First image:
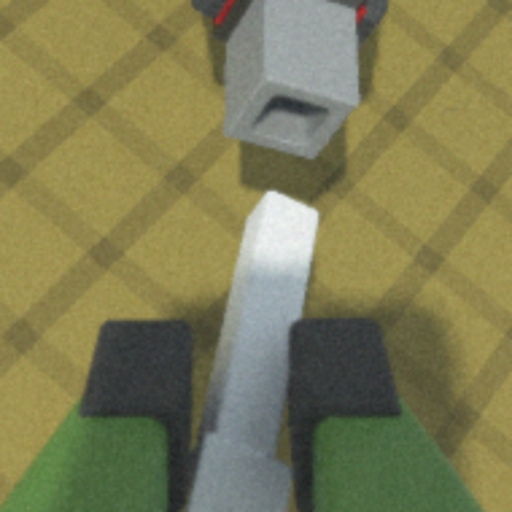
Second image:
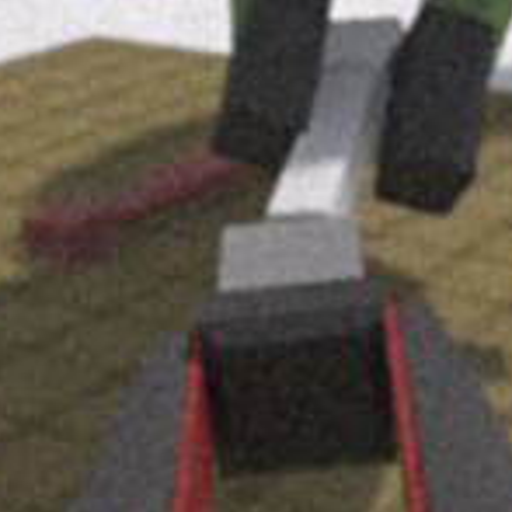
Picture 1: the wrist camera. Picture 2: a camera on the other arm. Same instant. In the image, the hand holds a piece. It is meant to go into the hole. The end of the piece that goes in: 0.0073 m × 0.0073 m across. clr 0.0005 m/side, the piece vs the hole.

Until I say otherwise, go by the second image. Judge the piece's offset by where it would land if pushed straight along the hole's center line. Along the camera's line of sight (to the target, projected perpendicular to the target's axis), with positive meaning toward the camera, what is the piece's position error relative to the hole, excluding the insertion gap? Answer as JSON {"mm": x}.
{"mm": -1.8}

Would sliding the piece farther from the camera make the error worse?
Yes

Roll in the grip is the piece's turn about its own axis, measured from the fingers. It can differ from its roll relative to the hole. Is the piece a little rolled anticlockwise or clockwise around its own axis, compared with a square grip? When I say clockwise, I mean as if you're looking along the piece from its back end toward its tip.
Clockwise

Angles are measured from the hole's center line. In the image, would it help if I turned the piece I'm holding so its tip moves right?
Yes

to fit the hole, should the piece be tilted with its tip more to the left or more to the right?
right

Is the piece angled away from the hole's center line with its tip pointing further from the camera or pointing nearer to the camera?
Further

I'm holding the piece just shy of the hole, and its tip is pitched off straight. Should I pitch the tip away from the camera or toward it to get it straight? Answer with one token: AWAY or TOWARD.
TOWARD

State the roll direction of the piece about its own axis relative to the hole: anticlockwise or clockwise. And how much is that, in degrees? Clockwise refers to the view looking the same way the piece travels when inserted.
Clockwise, 1.2°
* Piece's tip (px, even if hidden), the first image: (283, 215)
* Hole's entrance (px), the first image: (290, 121)
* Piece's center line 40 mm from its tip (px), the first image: (228, 482)
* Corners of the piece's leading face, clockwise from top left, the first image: (271, 190), (316, 210), (293, 239), (250, 219)
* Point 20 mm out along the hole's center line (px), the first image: (291, 248)
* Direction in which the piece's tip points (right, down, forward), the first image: [0.17, -0.72, 0.67]
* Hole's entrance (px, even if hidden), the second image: (296, 279)
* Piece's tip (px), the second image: (299, 241)
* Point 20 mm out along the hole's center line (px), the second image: (294, 204)
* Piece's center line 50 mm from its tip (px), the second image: (365, 63)
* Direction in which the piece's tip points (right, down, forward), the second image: [-0.19, 0.55, -0.81]
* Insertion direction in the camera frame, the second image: [0.00, 0.47, -0.88]
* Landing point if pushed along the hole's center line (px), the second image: (301, 295)
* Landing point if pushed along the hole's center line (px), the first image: (282, 128)

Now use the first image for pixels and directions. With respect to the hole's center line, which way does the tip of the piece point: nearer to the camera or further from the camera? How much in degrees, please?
Further, 9.4°

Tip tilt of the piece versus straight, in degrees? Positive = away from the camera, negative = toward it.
+9.4°
